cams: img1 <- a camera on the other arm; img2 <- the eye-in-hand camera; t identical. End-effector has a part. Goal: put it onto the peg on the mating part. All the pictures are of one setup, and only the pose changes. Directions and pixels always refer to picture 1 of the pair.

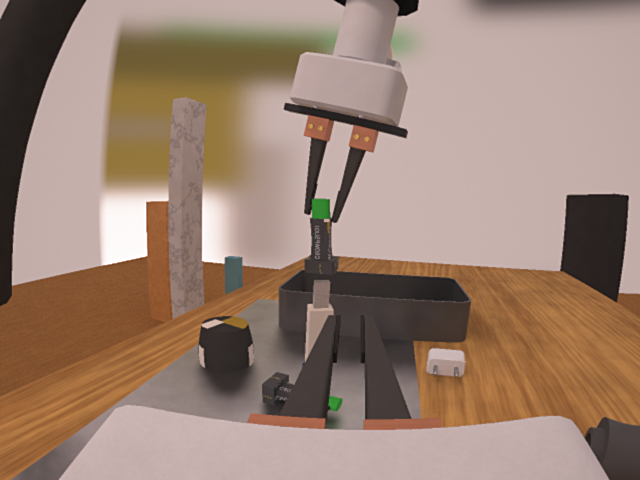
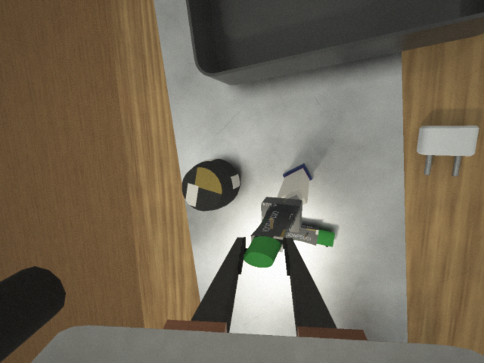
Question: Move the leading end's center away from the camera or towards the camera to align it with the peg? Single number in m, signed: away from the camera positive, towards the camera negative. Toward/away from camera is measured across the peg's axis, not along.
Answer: -0.0056
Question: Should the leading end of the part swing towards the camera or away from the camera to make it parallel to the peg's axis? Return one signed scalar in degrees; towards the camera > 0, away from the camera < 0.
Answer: -2
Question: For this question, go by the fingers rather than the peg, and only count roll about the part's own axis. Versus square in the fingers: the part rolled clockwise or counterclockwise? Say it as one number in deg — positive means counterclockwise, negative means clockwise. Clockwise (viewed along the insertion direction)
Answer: 0

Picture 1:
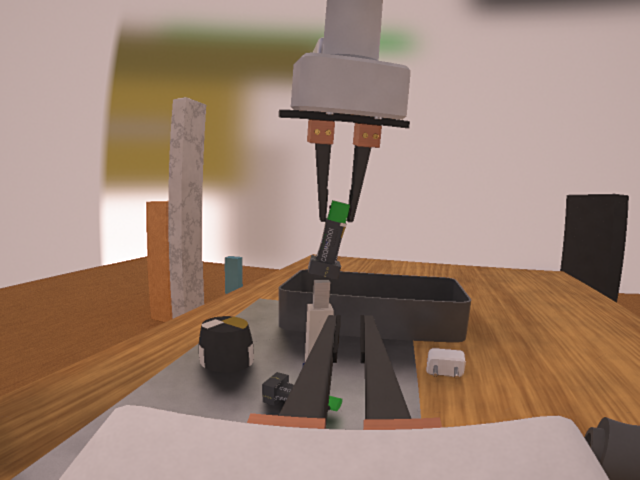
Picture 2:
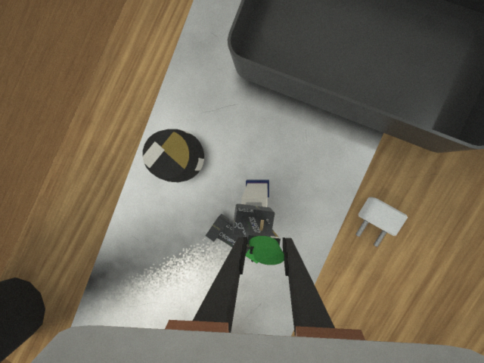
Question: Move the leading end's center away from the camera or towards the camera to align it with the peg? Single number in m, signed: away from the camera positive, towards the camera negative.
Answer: 0.0000
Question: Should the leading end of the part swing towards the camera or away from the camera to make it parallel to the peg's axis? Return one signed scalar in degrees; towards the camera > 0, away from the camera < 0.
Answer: -4
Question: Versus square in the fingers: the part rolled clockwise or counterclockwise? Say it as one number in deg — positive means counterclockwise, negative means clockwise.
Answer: -9

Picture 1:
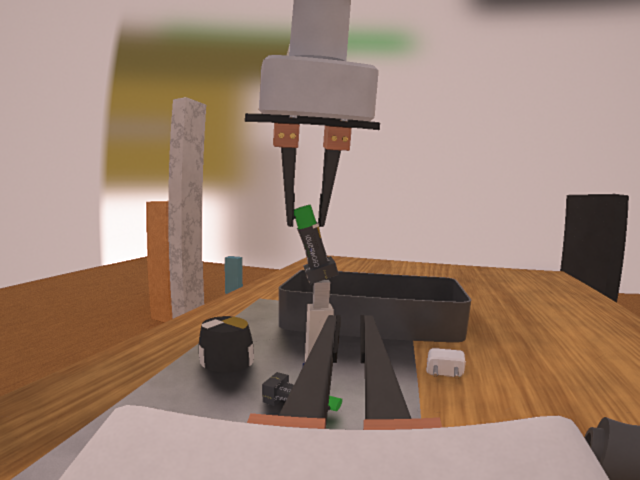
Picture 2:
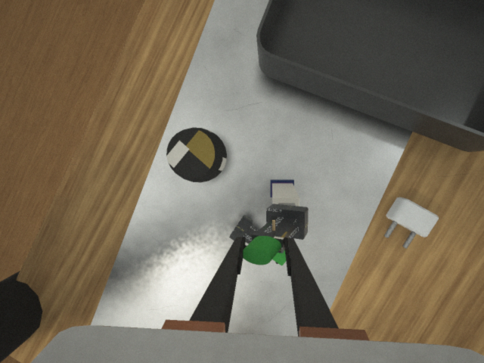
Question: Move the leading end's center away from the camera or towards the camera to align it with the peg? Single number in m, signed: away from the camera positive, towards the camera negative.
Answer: 0.0000
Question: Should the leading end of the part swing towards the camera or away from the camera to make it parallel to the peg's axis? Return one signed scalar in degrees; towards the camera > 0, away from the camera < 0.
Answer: 4
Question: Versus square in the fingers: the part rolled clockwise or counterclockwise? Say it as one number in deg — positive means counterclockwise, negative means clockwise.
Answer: 0

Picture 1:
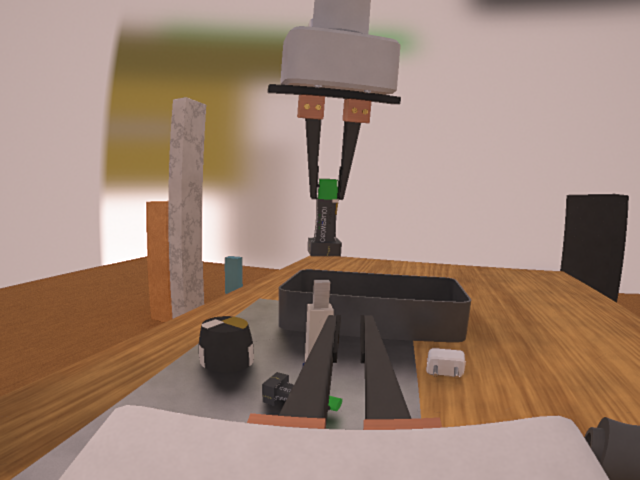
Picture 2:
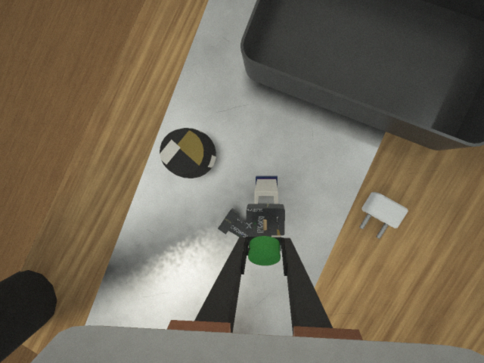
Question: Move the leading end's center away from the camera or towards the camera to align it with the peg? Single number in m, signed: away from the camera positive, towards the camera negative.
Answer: 0.0000
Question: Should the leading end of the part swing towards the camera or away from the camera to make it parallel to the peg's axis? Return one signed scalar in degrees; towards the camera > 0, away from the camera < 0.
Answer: 0
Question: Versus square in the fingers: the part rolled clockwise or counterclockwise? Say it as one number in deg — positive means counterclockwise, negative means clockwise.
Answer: 0
